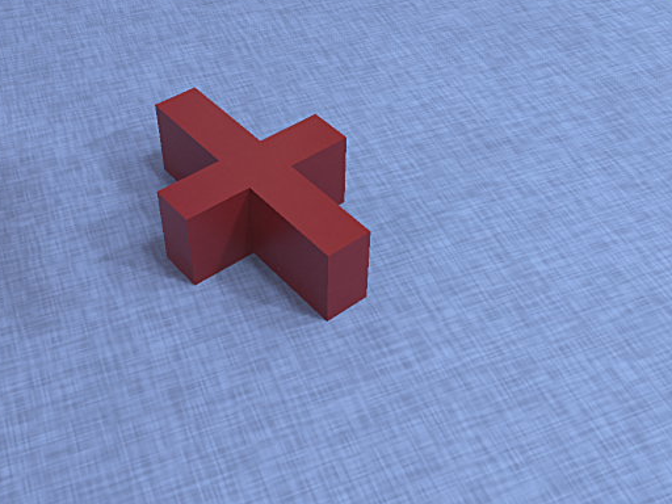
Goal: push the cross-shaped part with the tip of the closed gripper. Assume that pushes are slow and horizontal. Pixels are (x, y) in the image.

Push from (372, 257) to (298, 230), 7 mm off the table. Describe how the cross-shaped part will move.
It slides, and turns clockwise by about 5° (seen from above).
